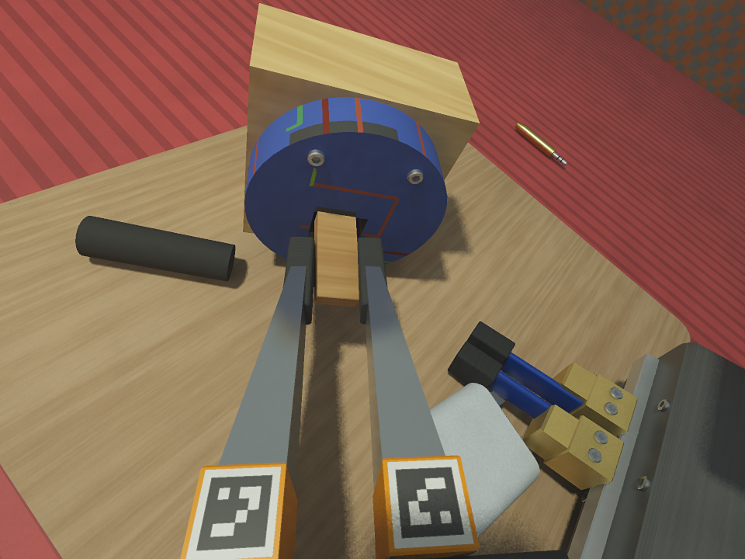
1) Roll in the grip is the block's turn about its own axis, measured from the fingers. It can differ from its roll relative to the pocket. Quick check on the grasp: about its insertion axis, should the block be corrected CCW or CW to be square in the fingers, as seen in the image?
CCW
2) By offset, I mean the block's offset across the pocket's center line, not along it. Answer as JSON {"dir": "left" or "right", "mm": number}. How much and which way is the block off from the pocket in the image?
{"dir": "left", "mm": 1.0}
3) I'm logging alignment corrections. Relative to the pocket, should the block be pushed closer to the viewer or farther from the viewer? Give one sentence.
It should be pushed farther from the viewer.
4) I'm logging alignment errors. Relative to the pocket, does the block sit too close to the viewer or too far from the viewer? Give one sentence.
It sits too close to the viewer.
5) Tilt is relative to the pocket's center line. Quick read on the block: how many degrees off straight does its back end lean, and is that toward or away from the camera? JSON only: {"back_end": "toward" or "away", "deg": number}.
{"back_end": "away", "deg": 3}
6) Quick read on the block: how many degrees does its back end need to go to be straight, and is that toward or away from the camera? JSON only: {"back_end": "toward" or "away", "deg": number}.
{"back_end": "toward", "deg": 3}
